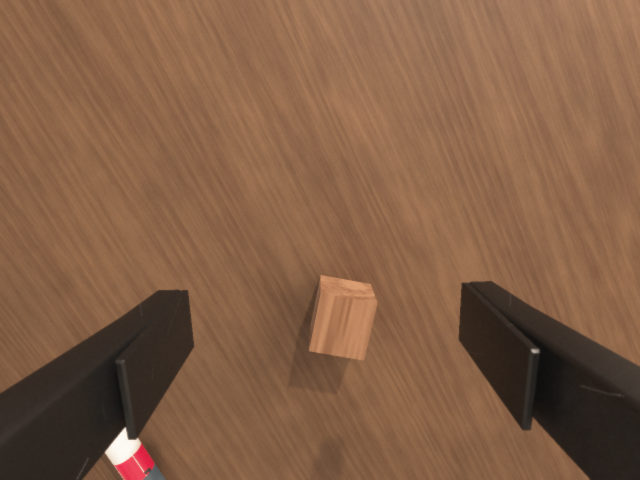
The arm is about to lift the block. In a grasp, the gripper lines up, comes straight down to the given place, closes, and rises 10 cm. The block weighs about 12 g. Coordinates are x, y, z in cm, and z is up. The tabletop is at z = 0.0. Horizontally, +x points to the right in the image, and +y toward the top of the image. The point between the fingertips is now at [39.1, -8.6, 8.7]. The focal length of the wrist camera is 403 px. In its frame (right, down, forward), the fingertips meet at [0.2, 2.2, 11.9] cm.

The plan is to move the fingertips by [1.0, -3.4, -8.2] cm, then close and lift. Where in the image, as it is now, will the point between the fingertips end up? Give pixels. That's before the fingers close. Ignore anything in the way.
[343, 310]

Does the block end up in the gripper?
Yes.
